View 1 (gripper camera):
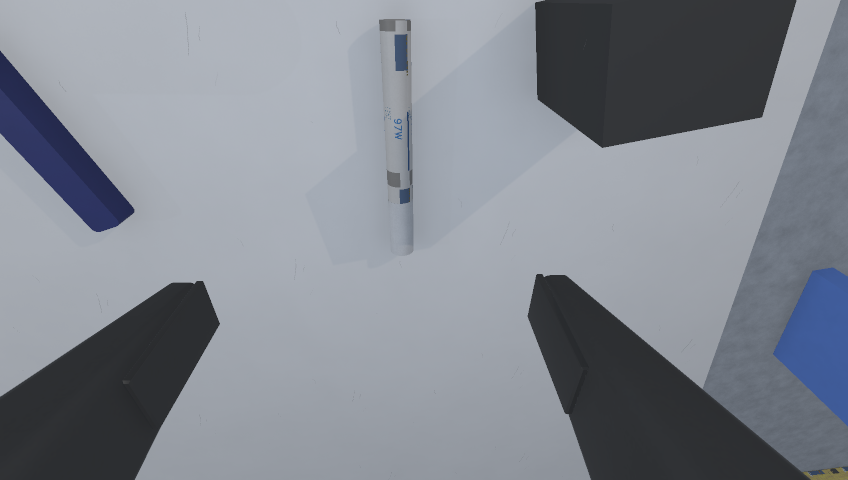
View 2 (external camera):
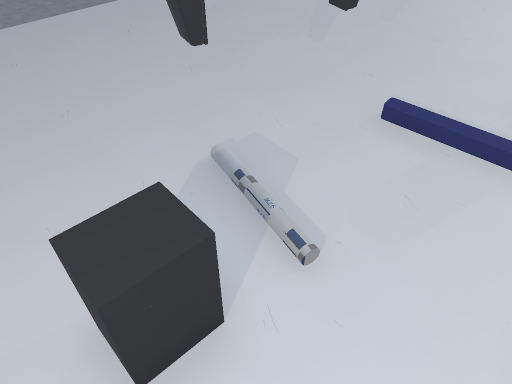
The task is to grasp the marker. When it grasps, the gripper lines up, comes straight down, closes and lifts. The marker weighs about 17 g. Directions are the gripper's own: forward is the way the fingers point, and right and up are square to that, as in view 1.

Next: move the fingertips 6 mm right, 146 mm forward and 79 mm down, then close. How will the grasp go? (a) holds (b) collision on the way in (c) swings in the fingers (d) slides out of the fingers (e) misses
a

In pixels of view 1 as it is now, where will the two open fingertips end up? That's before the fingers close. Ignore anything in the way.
(341, 248) and (465, 246)
